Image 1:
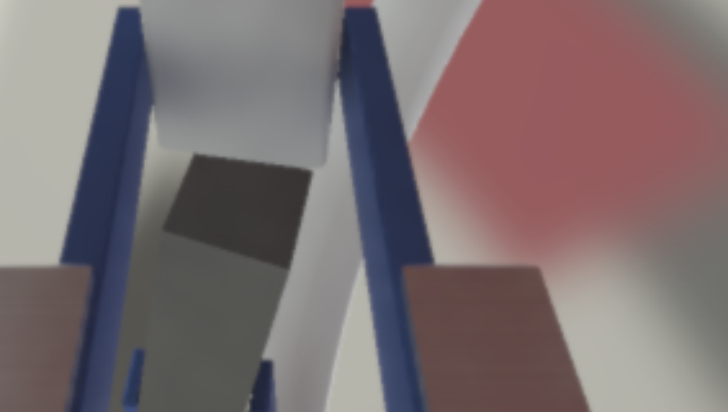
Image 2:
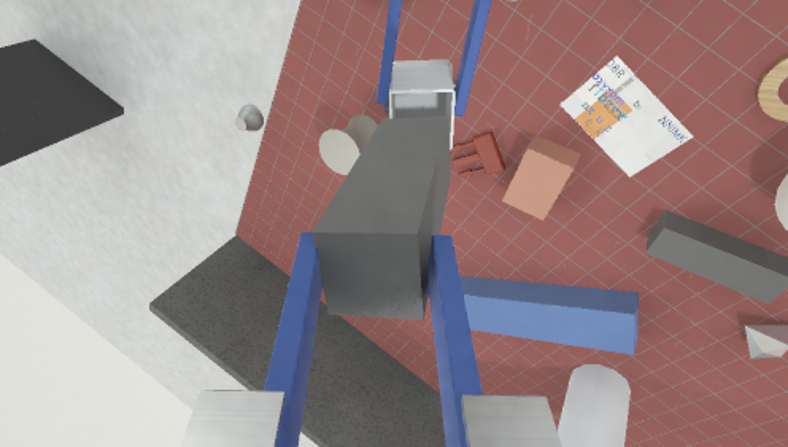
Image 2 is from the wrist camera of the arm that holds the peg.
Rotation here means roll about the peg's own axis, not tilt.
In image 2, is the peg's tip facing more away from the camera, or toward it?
away
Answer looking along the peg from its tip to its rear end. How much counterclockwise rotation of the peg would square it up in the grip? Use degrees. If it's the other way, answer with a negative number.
7
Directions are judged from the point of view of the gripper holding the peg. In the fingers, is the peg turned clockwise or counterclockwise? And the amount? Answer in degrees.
counterclockwise, 7 deg
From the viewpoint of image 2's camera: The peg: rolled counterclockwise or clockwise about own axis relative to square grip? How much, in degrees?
counterclockwise, 7 deg
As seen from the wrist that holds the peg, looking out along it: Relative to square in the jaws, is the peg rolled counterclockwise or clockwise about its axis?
counterclockwise
